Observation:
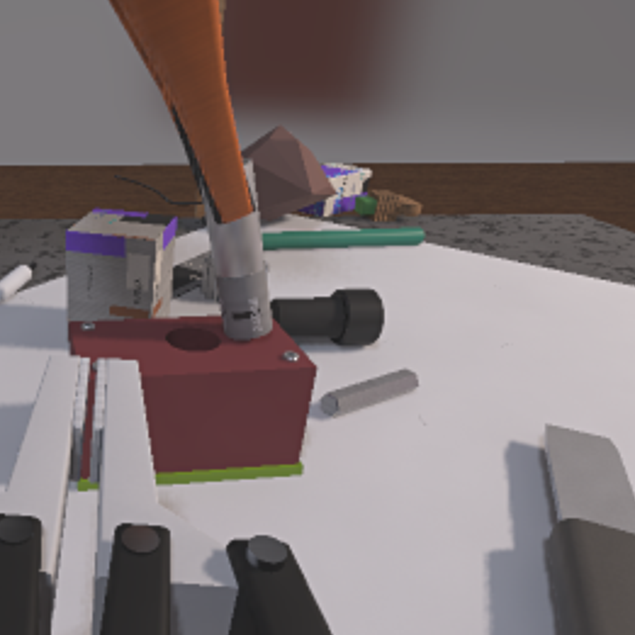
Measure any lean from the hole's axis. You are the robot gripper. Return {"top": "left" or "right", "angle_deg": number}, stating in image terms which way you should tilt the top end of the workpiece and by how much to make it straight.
{"top": "right", "angle_deg": 14}
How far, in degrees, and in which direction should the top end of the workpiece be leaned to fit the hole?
14° to the right
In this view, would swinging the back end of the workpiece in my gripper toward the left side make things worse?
Yes
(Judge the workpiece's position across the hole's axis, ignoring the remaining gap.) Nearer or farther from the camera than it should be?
farther
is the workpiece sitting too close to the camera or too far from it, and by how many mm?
too far from the camera, 7.2 mm
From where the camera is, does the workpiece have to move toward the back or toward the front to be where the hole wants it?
front
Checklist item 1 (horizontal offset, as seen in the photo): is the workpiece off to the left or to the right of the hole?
Right
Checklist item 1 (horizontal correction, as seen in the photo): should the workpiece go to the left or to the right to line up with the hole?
Left
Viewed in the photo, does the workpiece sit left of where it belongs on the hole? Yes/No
No
